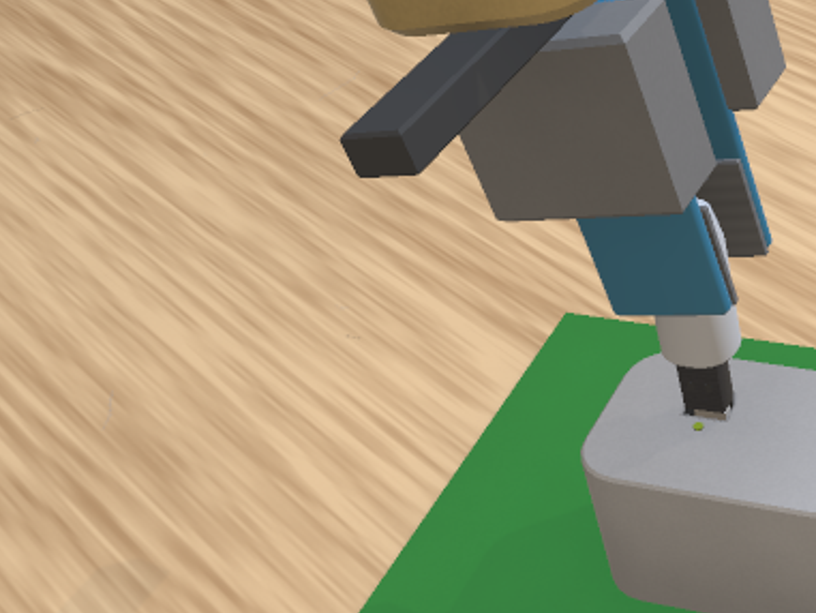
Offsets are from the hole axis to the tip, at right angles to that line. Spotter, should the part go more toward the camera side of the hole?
No
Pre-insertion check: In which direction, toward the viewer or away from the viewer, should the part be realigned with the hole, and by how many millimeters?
Away from the viewer, 2 mm
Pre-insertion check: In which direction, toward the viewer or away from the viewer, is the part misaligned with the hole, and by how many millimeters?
Toward the viewer, 2 mm
